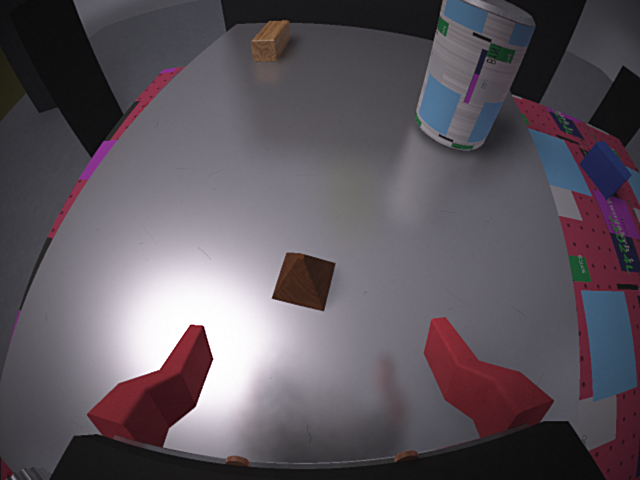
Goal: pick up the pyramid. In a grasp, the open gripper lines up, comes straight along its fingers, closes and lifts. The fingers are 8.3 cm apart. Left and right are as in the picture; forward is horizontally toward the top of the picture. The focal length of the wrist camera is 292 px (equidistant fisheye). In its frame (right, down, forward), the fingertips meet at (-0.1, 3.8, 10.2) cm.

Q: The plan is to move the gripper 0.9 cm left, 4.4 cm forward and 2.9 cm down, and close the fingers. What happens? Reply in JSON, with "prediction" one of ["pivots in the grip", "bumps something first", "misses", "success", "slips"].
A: {"prediction": "success"}

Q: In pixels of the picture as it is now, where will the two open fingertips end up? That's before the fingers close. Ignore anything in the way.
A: (222, 270) and (381, 266)

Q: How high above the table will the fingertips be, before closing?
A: 1.4 cm

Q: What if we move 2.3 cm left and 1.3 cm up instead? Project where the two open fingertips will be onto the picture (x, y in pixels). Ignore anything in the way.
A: (141, 330) and (373, 334)

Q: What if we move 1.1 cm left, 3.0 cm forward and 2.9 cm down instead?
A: (215, 294) and (379, 291)

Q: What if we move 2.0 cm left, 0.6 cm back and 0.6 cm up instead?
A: (155, 349) and (380, 353)

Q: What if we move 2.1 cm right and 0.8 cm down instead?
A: (266, 350) and (465, 336)
